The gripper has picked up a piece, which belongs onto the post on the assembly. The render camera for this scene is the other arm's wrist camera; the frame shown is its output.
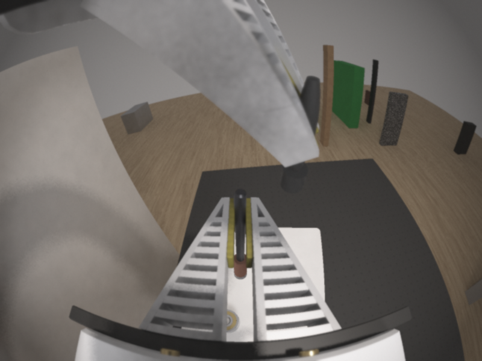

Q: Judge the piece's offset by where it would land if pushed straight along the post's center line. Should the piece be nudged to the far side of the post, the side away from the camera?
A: No
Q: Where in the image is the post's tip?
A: (240, 191)
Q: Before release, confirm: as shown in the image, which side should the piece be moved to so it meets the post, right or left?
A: Left
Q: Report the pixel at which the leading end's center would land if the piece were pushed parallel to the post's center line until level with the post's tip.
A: (290, 188)
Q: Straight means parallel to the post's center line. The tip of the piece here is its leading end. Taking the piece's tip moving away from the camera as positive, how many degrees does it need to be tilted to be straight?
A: -10.6°
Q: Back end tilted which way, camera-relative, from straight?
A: Toward the camera.
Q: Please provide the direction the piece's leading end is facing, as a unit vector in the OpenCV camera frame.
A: [0.05, 0.62, 0.79]
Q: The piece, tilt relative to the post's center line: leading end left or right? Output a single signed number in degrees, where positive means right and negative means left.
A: 1.0
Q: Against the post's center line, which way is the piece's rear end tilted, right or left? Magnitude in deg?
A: 1.0° left
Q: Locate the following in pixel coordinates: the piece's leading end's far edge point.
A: (291, 175)
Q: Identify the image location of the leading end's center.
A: (291, 184)
